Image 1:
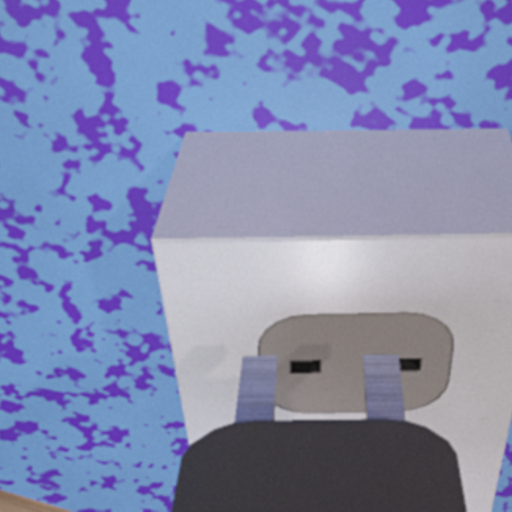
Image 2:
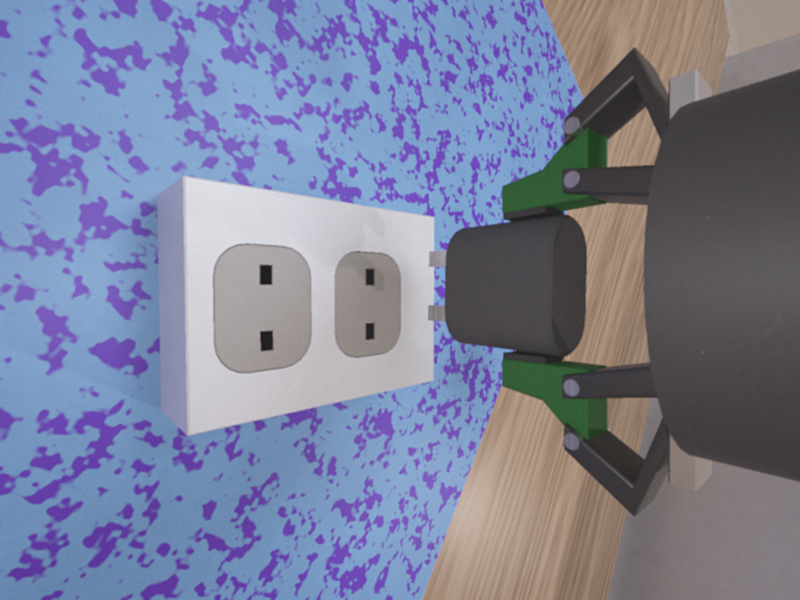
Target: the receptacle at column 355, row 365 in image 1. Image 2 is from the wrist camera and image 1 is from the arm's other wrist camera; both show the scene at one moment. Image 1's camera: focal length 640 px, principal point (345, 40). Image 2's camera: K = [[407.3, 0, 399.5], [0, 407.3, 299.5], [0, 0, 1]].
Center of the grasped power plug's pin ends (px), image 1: (320, 360)
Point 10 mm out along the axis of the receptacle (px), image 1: (357, 410)
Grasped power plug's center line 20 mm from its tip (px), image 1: (320, 476)
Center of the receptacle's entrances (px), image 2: (370, 304)
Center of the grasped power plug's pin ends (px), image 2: (430, 286)
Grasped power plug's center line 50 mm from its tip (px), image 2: (543, 286)
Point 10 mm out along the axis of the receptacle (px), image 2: (385, 305)
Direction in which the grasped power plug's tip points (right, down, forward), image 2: [-0.67, -0.03, 0.74]
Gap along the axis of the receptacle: 13.6 mm
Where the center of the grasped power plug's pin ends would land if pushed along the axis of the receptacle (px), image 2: (408, 286)
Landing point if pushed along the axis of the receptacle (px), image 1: (321, 299)
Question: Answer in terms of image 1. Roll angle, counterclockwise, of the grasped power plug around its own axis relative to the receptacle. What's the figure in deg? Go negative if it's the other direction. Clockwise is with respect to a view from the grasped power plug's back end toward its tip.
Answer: -1
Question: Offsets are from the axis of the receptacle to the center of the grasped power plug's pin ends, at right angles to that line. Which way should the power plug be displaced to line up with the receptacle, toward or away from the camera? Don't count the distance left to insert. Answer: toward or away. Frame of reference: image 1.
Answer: away
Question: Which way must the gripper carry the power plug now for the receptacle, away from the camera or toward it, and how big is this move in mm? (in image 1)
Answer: Away from the camera, 21.3 mm.
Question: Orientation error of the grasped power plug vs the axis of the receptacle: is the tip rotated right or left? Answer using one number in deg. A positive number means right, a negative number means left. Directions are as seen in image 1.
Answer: 0
